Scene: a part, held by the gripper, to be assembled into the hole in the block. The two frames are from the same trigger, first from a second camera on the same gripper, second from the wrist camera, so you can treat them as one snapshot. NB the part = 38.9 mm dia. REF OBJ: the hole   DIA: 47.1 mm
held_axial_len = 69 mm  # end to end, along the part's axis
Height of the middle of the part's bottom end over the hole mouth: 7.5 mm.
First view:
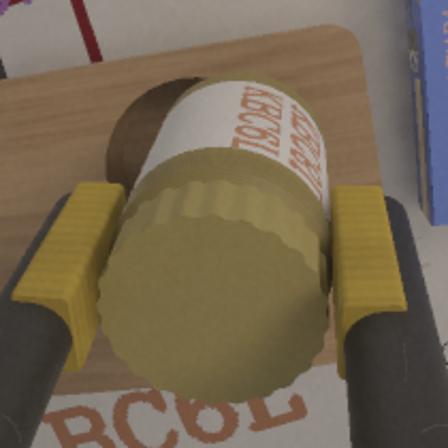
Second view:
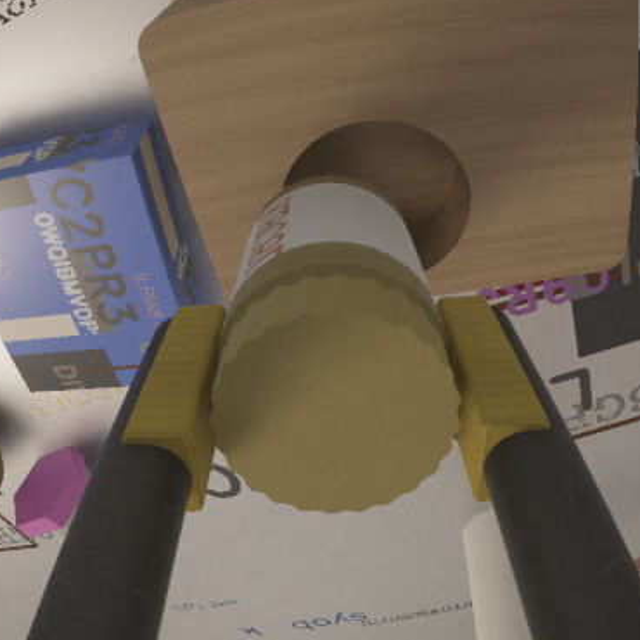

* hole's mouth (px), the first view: x=197, y=171
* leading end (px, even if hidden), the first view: x=242, y=148
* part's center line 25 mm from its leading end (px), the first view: x=233, y=194
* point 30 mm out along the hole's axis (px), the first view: x=181, y=200
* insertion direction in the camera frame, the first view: [-0.02, -0.06, 1.00]
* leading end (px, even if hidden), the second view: x=329, y=251
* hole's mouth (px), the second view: x=376, y=208
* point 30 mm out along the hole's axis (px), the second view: x=385, y=281
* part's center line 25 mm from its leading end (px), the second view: x=331, y=295
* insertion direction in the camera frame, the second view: [-0.01, -0.65, 0.76]
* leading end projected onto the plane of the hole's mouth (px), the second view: x=329, y=234
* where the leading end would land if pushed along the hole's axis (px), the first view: x=244, y=143
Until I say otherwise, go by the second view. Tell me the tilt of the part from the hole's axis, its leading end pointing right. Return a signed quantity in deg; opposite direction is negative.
-2
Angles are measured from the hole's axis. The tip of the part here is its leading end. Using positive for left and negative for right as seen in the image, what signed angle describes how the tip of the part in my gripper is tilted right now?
2°
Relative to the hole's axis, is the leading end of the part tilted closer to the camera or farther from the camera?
farther
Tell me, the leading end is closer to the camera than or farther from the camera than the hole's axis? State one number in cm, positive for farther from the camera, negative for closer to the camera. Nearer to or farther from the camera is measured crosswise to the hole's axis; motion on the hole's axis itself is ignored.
0.68
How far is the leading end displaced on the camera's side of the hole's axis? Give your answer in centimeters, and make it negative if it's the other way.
-0.68
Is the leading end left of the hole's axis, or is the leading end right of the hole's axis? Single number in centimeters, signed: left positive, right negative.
1.20
